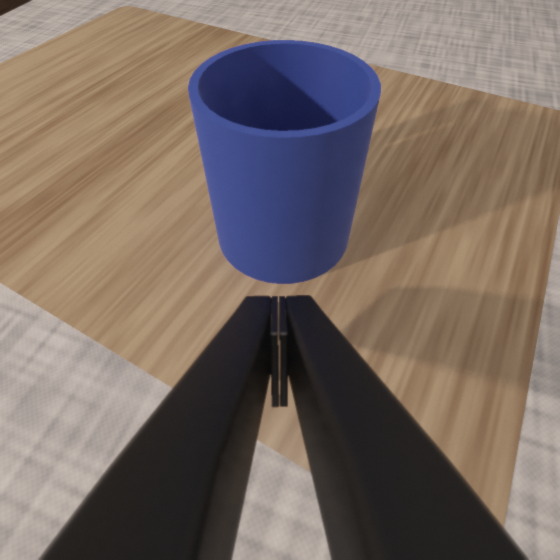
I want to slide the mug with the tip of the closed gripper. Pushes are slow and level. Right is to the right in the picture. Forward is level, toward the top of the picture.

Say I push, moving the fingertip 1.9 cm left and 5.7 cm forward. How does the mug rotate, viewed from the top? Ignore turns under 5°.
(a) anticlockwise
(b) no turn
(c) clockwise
c

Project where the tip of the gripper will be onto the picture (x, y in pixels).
[236, 213]

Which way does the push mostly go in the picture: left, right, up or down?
up

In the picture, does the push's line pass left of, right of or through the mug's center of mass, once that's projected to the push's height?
Left of it
